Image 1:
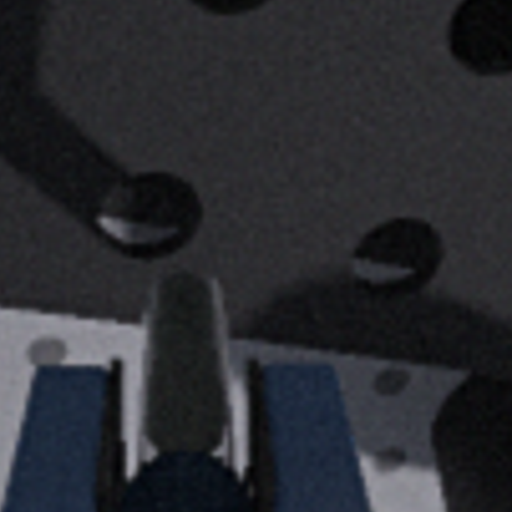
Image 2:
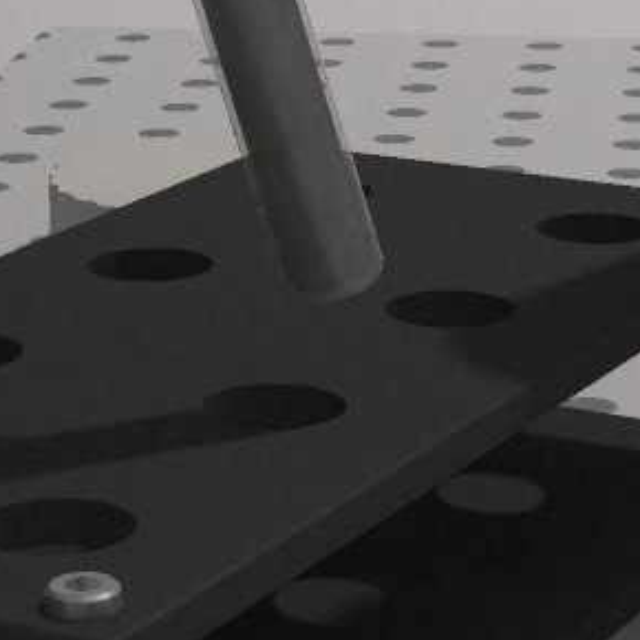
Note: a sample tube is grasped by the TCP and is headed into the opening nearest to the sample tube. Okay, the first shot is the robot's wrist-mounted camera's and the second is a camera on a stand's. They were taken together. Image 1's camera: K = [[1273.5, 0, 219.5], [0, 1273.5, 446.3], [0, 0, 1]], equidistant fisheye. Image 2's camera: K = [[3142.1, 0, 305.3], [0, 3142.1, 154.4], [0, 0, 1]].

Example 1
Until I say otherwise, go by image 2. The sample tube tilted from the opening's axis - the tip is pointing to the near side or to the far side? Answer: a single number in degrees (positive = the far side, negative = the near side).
5

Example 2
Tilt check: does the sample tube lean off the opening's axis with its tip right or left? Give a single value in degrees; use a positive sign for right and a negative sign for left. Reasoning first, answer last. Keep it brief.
Tip at (335, 283)
20 mm back along its center line: (268, 66)
If it were straight, that would be at (334, 51)
The difference has a component of 65.7 px left
At about 12.06 px/mm, that's 65.7 / 12.06 = 5.4 mm
Its tail end leans asin(5.4 / 20) = 16° that way, so its tip points right
=> 16

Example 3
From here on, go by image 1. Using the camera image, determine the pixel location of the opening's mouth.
(151, 216)

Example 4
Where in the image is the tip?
(184, 298)

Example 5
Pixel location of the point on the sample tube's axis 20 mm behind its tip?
(185, 369)

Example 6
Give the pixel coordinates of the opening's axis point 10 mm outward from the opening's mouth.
(163, 262)

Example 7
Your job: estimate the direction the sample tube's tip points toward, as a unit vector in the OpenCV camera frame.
[-0.03, -0.47, 0.88]

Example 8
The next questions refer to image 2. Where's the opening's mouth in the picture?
(273, 406)

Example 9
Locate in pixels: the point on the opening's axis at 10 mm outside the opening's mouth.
(271, 292)

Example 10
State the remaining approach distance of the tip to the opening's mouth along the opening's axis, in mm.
10.5 mm

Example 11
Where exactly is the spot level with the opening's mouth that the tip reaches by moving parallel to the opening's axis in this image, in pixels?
(336, 401)

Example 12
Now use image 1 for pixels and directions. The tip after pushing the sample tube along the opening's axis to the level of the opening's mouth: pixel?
(171, 249)

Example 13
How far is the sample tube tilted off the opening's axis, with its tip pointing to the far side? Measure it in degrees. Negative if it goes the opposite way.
16

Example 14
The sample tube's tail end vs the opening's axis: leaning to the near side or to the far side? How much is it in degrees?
16° to the near side

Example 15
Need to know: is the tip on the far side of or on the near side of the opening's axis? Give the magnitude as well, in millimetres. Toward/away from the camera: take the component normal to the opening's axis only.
5.4 mm to the far side

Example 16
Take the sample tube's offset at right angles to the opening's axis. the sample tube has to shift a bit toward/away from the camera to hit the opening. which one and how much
toward, 5.4 mm

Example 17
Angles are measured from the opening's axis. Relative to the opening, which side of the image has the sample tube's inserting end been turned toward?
Right

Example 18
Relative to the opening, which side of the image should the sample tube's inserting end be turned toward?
Left
